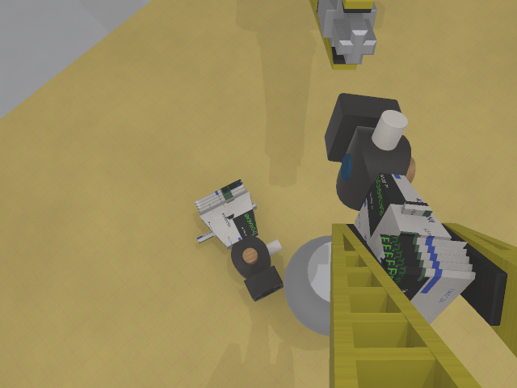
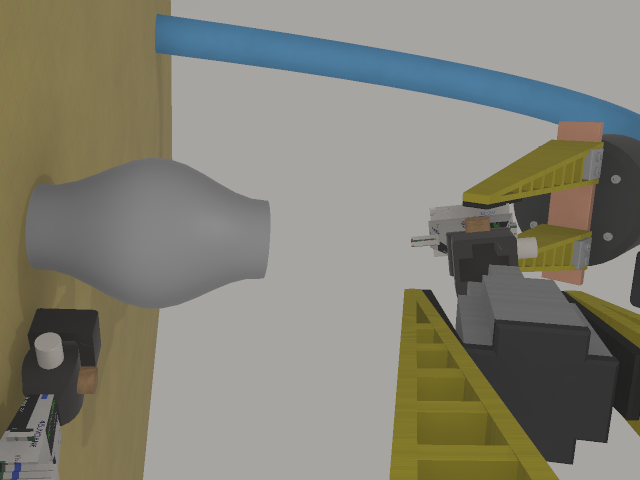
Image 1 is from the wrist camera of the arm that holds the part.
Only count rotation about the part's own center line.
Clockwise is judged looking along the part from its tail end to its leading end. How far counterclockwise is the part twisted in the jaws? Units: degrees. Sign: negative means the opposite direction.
-8
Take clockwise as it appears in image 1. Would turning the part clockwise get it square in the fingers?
No
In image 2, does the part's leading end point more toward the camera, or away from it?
Toward
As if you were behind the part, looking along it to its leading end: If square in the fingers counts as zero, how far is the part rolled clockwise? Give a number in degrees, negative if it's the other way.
8
